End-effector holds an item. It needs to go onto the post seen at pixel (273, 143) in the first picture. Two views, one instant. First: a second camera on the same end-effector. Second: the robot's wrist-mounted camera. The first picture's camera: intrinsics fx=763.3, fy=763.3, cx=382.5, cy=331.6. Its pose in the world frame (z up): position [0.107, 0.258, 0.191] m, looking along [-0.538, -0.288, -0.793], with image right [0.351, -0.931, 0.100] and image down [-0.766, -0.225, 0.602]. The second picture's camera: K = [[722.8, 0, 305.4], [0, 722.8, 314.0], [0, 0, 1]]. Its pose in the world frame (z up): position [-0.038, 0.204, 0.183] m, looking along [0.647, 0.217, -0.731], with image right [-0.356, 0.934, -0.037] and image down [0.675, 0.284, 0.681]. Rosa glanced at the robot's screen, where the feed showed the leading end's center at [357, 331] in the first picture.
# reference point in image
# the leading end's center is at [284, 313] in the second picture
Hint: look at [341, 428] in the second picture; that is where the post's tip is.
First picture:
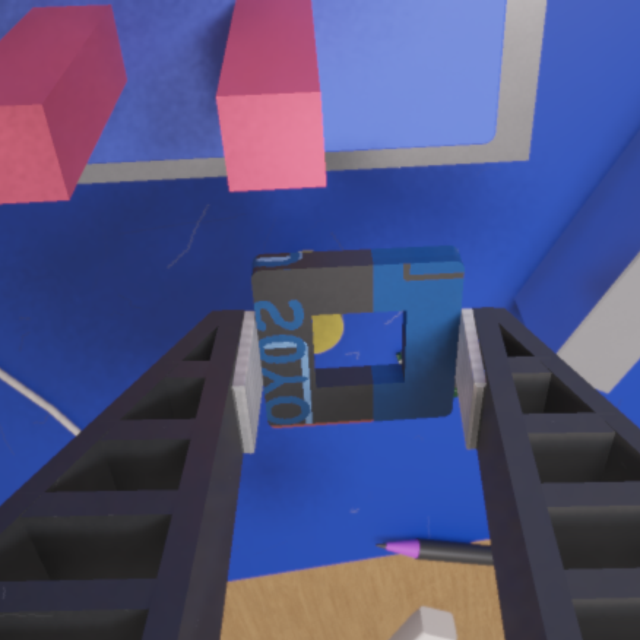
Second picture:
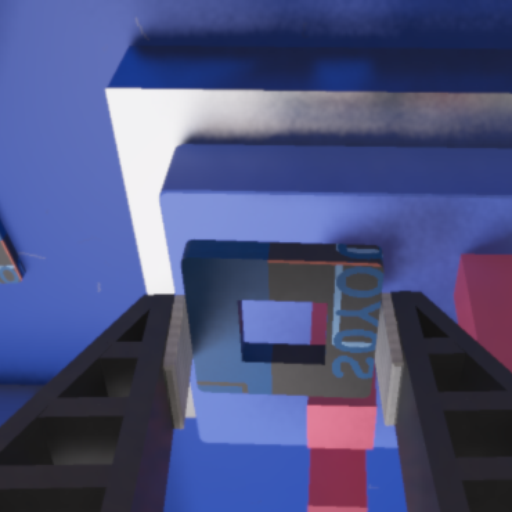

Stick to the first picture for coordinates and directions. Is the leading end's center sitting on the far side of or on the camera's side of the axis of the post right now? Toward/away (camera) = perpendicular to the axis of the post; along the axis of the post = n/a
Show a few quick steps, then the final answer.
The first picture: leading end at [357, 331], post at [273, 143]
The second picture: leading end at [284, 313], post at [341, 428]
Let g be the gap along the axis, d the offset away from the first picture's camera, and s the offset to the right in the first picture
s ≈ 10.3 mm
In the first picture it looks 27.9 mm out along the axis: 0.39 g + 0.91 d - 0.11 s = 27.9
In the second picture it looks -18.7 mm out along the axis: 0.79 g - 0.62 d - 0.02 s = -18.7
Solving: g = 1.2 mm, d = 31.4 mm
=> far side
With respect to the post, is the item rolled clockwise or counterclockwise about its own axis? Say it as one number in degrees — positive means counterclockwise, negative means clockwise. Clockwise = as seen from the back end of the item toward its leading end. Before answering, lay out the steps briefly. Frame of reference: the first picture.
Across its leading end, its midline runs from [260, 337] to [452, 326]
Matched to the post, that would run from [260, 338] to [452, 325]
So it's rolled about 1° clockwise
=> -1
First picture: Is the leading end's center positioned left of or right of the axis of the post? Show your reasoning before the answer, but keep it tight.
Leading end at [357, 331], post at [273, 143]
Gap along the axis ≈ 1.1 mm
Pushed straight on, it lands at [357, 327]
Its miss has a component of 70.8 px right
Scale that way ≈ 6.87 px/mm
Offset = 70.8 / 6.87 = 10.3 mm
=> right
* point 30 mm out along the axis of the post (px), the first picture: [269, 262]
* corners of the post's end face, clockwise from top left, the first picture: [216, 96], [320, 91], [326, 186], [229, 191]
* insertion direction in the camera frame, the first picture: [-0.10, -0.60, 0.79]
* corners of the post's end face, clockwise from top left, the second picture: [307, 405], [376, 407], [372, 449], [307, 447]
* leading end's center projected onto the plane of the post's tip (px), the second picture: [285, 309]
